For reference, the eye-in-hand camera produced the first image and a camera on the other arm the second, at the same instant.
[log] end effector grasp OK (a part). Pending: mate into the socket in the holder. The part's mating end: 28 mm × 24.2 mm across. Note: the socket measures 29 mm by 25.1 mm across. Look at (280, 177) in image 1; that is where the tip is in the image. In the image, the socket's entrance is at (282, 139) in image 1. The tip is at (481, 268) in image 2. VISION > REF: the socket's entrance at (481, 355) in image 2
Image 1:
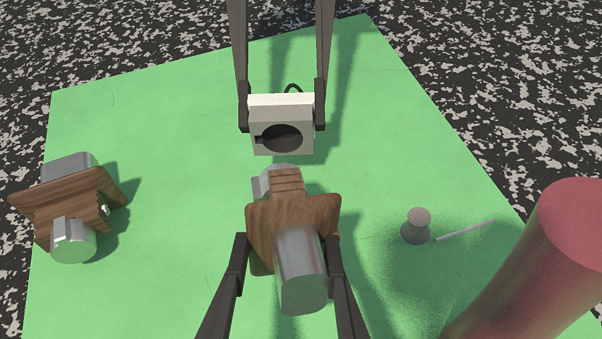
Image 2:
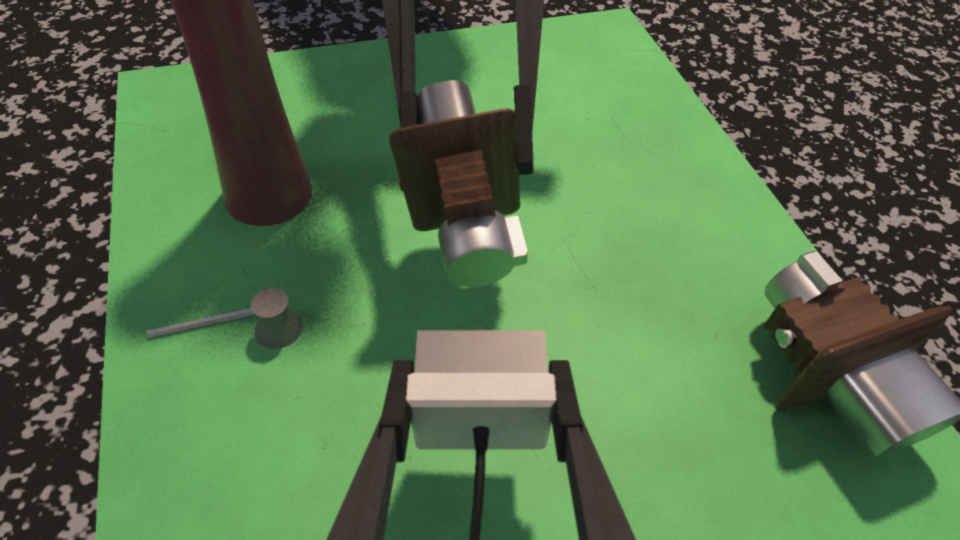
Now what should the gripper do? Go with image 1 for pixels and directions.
Swing the part's tail end 10.2° left and 5.8° away from the camera, pivoting on its tip. Roll it 4.7° counterclockwise, as seen from its tail end. Move the part 2.6 mm away from the camera. Then slide it straight in.
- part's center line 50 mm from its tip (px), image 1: (296, 254)
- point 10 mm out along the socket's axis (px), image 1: (281, 151)
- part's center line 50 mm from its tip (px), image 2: (456, 156)
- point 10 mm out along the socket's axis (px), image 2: (481, 327)
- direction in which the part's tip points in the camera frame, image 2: [0.19, 0.83, -0.52]
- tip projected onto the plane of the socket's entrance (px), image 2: (481, 351)
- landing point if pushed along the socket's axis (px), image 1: (281, 135)
